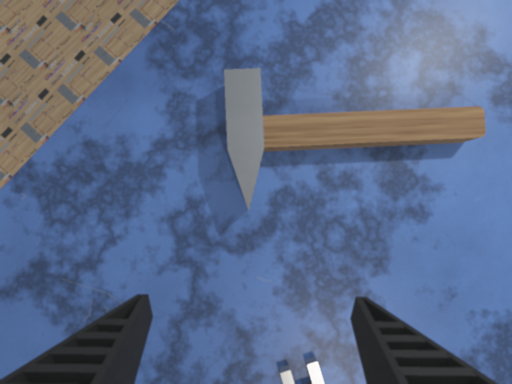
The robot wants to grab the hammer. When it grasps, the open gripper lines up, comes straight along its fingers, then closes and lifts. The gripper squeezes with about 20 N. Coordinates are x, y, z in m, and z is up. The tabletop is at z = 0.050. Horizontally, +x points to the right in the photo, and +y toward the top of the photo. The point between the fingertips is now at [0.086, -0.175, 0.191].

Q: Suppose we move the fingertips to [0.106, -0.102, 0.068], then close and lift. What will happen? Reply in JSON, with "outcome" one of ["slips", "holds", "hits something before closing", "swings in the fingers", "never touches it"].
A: {"outcome": "hits something before closing"}
